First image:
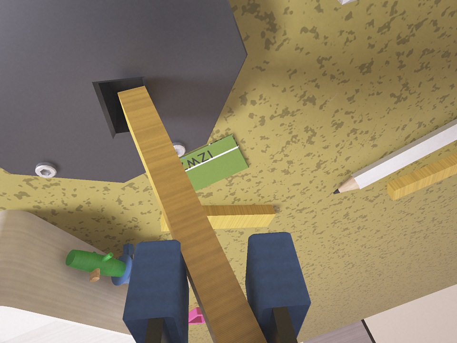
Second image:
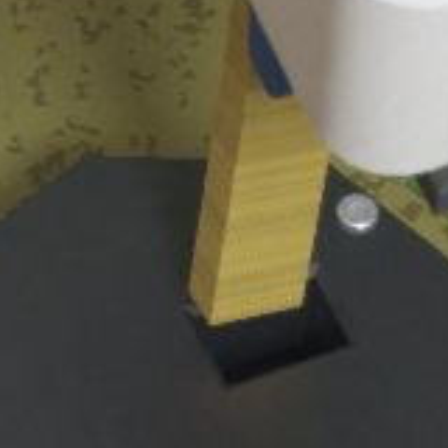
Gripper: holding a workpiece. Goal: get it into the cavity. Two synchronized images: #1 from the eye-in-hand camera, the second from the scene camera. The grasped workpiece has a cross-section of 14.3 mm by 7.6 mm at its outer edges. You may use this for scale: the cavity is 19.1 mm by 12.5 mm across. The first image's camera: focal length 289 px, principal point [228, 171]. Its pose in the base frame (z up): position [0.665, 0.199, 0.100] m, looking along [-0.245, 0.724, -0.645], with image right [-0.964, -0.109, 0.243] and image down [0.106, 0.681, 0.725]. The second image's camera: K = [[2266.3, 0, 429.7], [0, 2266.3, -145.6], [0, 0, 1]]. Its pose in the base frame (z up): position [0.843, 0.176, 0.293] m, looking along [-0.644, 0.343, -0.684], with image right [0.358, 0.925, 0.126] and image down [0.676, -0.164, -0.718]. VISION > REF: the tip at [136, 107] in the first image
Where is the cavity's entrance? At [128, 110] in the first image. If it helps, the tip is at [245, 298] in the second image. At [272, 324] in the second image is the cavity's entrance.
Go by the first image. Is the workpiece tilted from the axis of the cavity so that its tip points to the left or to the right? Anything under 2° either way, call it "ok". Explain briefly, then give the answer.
Tip at [136, 107]
50 mm back along its center line: [202, 260]
If it were straight, that would be at [146, 263]
The difference has a component of 59.4 px to the right
At about 5.01 px/mm, that's 59.4 / 5.01 = 11.9 mm
Its back end leans asin(11.9 / 50) = 14° that way, so its tip points to the left
So: left

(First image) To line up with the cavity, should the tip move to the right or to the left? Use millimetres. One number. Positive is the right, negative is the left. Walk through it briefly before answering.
Tip at [136, 107], cavity at [128, 110]
Gap along the axis ≈ 4.2 mm
Pushed straight in, it lands at [135, 99]
Its miss has a component of 7.9 px to the right
Scale that way ≈ 3.38 px/mm
Offset = 7.9 / 3.38 = 2.3 mm
So: -2.3

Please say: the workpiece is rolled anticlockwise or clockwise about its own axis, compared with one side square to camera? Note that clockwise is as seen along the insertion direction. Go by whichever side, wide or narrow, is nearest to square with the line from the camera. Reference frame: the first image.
clockwise

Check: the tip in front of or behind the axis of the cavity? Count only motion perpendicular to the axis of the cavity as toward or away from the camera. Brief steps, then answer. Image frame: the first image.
The first image: tip at [136, 107], cavity at [128, 110]
The second image: tip at [245, 298], cavity at [272, 324]
Let g be the gap along the axis, d the offset away from the first image's camera, and s the offset to the right in the first image
s ≈ 2.3 mm
In the first image it looks -0.8 mm out along the axis: 0.58 g + 0.82 d - 0.02 s = -0.8
In the second image it looks -4.4 mm across the axis (right is positive): 0.94 d - 0.34 s = -4.4
Solving: g = 4.1 mm, d = -3.8 mm
So: in front

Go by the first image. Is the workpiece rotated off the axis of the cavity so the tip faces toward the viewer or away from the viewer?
toward

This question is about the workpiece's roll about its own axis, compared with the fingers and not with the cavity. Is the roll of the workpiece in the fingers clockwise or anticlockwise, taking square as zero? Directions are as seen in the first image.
clockwise
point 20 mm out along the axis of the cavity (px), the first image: [129, 153]
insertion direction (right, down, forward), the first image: [-0.24, -0.72, 0.64]
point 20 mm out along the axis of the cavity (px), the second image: [284, 240]
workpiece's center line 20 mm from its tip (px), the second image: [264, 185]
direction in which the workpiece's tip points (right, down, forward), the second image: [-0.17, 0.87, 0.47]
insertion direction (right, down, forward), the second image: [-0.13, 0.72, 0.68]
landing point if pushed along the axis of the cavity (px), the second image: [242, 315]

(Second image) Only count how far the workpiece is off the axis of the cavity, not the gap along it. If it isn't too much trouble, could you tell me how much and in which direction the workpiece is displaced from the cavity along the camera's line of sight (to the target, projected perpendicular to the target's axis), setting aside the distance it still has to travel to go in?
0.9 mm away from the camera
